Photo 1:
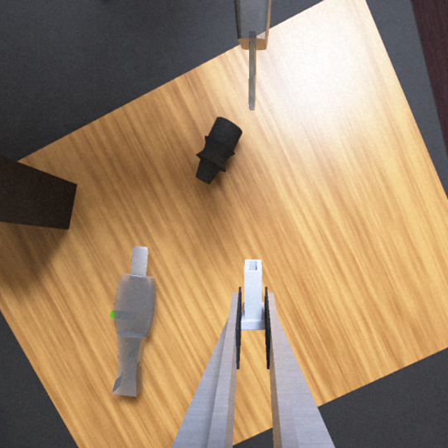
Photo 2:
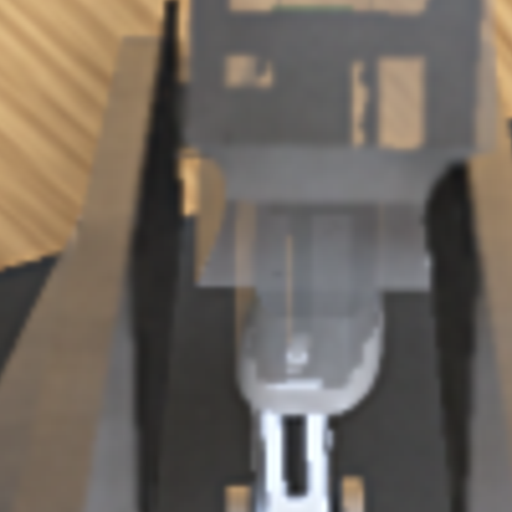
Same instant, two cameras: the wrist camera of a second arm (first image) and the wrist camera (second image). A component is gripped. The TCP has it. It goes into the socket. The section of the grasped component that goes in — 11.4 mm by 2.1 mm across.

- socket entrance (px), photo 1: (253, 265)
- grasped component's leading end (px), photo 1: (252, 110)
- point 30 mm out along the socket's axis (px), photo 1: (253, 195)
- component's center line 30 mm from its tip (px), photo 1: (253, 14)
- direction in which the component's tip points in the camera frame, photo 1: [-0.02, 0.91, 0.42]
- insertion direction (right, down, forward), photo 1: [0.00, 0.91, 0.41]
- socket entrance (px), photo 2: (294, 447)
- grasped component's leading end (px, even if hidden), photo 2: (294, 318)
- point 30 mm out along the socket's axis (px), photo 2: (297, 413)
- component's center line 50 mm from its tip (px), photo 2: (309, 213)
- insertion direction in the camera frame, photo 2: [-0.04, 0.31, 0.95]
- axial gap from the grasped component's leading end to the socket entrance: 61 mm
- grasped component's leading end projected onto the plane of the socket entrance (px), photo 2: (289, 407)
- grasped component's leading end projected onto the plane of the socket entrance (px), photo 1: (252, 261)

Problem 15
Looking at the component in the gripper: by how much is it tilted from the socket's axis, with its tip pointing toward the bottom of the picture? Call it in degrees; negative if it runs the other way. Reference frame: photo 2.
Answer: -0.6

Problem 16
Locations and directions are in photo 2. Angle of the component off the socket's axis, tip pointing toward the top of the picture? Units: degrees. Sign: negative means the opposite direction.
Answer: 0.6

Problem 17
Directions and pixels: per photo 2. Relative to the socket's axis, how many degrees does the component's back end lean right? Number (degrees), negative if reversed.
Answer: 0.9

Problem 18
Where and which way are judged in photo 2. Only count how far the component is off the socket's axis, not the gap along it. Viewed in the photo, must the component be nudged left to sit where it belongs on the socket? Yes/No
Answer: No

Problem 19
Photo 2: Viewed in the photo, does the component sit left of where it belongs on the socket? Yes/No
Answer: Yes

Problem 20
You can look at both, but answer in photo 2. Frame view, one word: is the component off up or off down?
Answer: up

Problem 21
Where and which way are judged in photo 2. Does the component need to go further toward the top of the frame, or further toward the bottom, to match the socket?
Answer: Further toward the bottom

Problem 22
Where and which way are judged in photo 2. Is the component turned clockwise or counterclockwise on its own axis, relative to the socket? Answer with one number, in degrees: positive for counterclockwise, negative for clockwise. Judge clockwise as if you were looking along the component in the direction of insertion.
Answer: -3.3
